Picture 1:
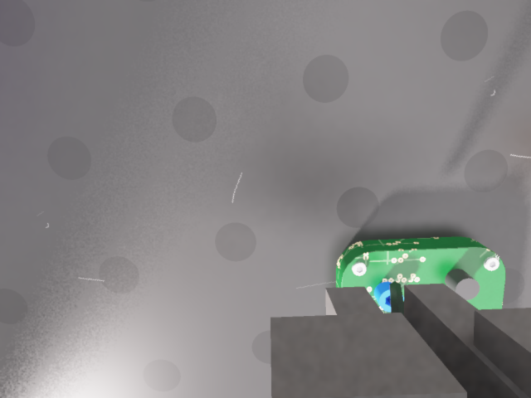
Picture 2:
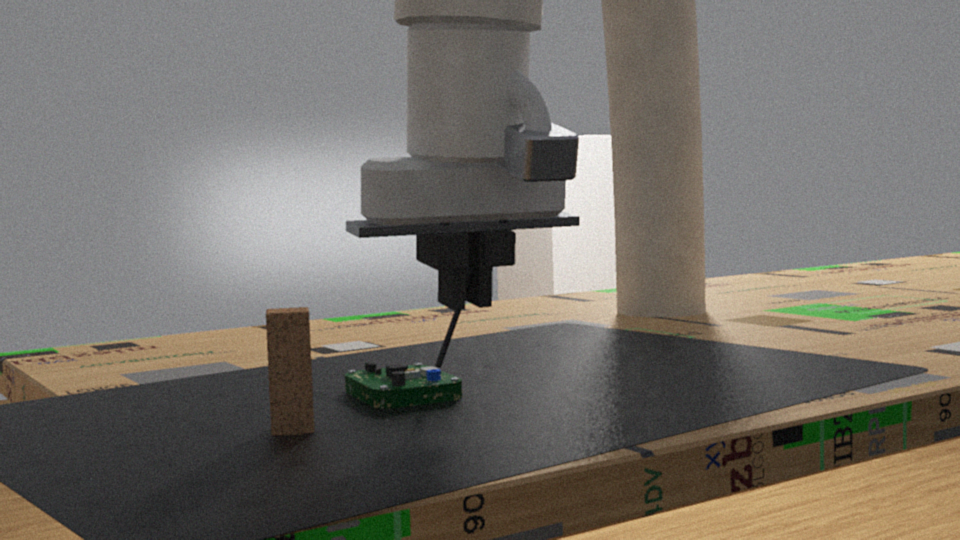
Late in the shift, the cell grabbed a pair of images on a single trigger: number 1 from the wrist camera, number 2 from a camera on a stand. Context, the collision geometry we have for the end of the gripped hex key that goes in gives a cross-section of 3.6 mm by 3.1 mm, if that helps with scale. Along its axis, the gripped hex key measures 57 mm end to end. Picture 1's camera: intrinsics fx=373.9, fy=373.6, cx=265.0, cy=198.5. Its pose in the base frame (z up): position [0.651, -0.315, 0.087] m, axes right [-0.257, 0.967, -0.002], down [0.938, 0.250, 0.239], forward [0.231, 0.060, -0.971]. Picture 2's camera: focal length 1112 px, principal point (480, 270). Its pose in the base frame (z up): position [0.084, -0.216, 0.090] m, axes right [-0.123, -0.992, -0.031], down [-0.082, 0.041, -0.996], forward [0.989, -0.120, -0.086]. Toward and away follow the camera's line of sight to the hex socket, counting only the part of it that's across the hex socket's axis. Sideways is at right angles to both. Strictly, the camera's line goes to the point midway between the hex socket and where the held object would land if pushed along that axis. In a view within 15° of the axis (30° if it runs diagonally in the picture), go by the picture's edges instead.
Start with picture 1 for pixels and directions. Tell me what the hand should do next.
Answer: Swing the gripped hex key's back end 7° right and 21° away from the camera, pivoting on its leading end. Move the gripped hex key 3 mm left and 5 mm away from the camera. Then guide it straight in.

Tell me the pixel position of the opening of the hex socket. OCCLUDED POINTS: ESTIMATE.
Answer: (391, 300)

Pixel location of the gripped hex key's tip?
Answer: (395, 286)

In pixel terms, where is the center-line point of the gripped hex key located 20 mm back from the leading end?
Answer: (397, 305)

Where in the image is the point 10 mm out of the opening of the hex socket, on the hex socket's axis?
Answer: (403, 318)

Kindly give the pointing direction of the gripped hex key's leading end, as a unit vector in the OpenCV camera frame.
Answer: [0.30, -0.01, 0.95]

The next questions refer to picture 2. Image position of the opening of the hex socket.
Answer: (433, 370)

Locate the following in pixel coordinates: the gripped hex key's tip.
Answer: (437, 367)

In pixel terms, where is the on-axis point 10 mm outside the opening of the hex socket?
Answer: (433, 352)

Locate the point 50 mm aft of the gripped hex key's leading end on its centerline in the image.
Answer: (467, 283)

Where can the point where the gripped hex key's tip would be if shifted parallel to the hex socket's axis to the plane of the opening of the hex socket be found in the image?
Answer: (437, 371)

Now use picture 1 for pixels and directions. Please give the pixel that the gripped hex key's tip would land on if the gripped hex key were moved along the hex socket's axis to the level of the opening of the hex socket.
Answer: (392, 282)
